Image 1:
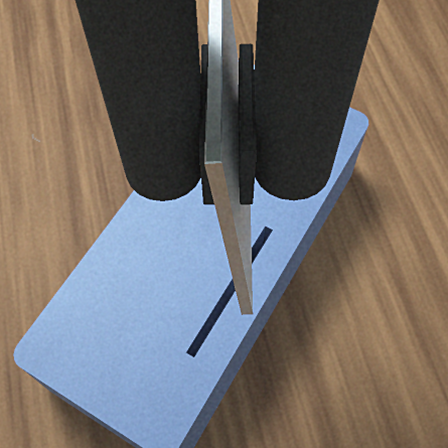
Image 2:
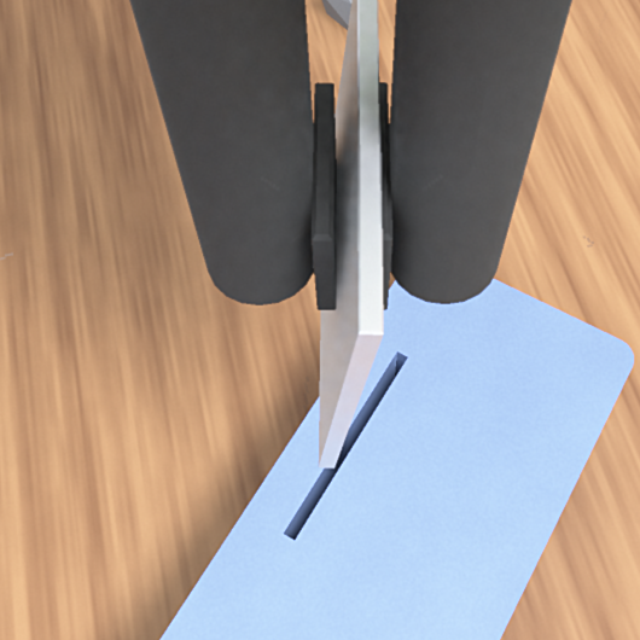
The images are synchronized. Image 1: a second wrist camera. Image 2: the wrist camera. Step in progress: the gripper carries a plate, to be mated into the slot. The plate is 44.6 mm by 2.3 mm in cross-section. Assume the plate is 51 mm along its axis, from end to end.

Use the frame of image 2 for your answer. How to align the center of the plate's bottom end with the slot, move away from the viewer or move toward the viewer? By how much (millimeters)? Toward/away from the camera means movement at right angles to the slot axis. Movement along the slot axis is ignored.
toward, 1.9 mm
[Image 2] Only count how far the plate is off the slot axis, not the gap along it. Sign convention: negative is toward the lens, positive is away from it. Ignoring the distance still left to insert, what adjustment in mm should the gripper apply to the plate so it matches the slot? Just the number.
-1.9
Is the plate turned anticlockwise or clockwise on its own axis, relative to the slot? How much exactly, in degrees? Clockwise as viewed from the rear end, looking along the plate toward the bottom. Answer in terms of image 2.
anticlockwise, 31°
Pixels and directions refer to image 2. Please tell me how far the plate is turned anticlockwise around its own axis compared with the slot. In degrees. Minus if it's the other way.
31
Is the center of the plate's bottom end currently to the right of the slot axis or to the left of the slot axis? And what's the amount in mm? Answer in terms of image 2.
left, 2.9 mm
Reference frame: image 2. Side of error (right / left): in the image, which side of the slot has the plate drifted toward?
Left
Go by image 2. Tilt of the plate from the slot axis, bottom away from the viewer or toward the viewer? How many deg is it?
away, 5°
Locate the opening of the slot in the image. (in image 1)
(231, 288)
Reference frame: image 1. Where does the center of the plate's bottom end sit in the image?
(245, 219)
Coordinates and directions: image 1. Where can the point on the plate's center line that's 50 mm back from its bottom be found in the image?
(215, 46)
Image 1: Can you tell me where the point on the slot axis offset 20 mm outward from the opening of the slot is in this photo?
(231, 260)
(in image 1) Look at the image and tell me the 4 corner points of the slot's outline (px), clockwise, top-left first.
(265, 225), (273, 229), (194, 357), (185, 352)
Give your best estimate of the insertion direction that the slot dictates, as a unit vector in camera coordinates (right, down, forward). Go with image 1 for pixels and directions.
[0.02, 0.46, 0.89]
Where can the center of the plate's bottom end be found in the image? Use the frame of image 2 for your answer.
(327, 326)
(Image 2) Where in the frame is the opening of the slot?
(348, 441)
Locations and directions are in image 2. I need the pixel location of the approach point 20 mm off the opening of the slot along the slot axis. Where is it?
(348, 402)
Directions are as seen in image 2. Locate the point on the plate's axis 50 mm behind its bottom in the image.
(368, 135)
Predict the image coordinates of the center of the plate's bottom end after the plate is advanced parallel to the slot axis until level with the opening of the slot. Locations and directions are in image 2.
(334, 432)
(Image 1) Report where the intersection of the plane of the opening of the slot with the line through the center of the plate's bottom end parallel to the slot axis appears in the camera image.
(241, 294)
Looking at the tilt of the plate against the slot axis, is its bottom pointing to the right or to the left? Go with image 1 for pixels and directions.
right
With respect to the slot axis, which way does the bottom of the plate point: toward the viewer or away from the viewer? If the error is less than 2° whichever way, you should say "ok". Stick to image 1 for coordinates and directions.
toward
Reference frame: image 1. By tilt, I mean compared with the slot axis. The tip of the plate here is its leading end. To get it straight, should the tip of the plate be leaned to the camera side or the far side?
Lean it 4° to the far side.
